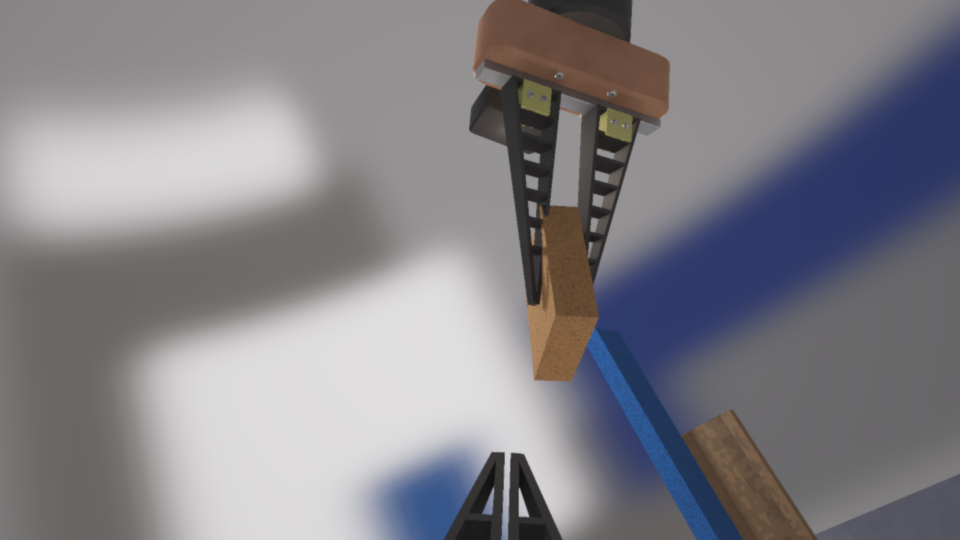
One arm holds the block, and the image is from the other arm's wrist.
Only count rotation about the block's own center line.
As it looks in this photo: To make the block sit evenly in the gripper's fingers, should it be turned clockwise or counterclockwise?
Clockwise
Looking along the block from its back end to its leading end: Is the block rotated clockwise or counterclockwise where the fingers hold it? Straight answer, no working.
Clockwise
